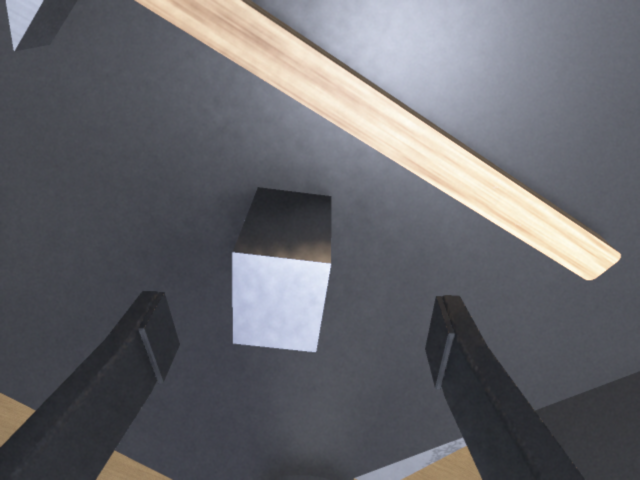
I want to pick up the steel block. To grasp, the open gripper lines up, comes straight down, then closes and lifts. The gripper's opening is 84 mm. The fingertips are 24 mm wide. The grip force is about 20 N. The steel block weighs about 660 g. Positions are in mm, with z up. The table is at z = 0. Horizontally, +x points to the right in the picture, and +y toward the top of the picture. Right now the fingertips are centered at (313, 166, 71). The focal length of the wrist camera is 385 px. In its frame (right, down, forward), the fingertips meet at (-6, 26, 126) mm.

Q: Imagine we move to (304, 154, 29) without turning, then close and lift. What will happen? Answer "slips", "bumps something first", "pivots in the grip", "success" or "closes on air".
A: success

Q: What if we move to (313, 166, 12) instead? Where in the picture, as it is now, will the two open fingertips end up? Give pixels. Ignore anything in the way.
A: (218, 226) and (402, 228)

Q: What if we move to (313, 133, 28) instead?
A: (220, 304) and (399, 306)

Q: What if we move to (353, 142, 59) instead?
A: (298, 343) and (518, 346)

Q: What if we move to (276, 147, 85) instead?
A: (59, 390) and (313, 395)
